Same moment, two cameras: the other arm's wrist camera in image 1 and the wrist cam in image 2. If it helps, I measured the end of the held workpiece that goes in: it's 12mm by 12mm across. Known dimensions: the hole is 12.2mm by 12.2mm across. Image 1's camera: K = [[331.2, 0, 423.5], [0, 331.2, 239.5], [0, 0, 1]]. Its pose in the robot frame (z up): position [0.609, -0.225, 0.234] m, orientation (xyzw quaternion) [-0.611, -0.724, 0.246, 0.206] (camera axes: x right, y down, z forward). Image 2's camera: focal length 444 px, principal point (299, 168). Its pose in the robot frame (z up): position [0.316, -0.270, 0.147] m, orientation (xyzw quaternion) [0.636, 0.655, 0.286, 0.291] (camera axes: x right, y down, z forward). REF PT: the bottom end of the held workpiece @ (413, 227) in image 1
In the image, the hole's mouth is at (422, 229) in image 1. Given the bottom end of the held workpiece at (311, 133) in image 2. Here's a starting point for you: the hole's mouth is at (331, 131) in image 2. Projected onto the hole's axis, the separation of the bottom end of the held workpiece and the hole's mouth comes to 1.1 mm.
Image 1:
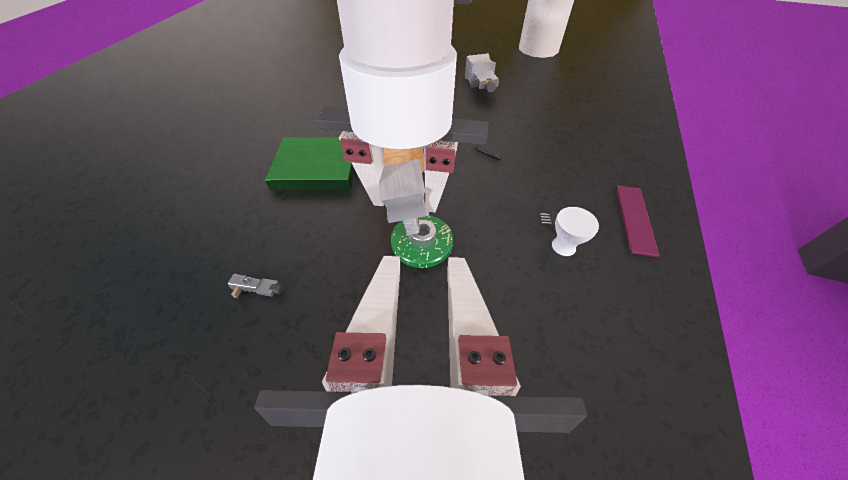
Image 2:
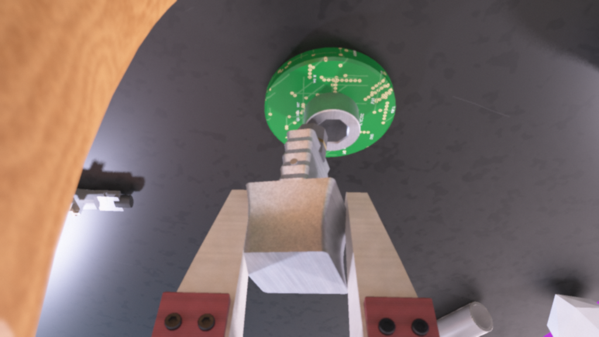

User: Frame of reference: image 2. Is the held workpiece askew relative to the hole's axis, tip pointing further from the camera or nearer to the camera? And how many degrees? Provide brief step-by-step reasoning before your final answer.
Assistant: If it were straight, the held workpiece would be seen about 44° from end-on
It's seen about 50° from end-on
Its back end leans 50 - 44 = 6° further from the camera, so its tip points nearer to the camera
Final answer: 6° nearer

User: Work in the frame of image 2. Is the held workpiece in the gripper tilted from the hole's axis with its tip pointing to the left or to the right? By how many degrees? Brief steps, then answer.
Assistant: Tip at (311, 133)
50 mm back along its center line: (295, 248)
If it were straight, that would be at (311, 241)
The difference has a component of 17.0 px to the left
At about 3.08 px/mm, that's 17.0 / 3.08 = 5.5 mm
Its back end leans asin(5.5 / 50) = 6° that way, so its tip points to the right
Final answer: 6° right

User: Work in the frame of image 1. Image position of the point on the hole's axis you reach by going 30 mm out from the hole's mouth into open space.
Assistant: (422, 204)

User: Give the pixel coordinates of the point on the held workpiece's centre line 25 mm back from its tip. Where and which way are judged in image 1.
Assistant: (408, 209)

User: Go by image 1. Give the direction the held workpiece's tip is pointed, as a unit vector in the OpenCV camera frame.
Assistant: [0.12, 0.53, 0.84]

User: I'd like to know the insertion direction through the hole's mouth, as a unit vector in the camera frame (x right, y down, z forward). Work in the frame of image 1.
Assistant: [0.00, 0.61, 0.79]

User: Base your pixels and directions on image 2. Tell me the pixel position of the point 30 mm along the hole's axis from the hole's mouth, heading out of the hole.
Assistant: (334, 190)

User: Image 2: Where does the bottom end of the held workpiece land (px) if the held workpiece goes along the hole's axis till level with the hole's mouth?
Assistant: (311, 131)

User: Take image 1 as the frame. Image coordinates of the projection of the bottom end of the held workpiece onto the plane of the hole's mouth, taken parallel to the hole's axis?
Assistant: (413, 228)
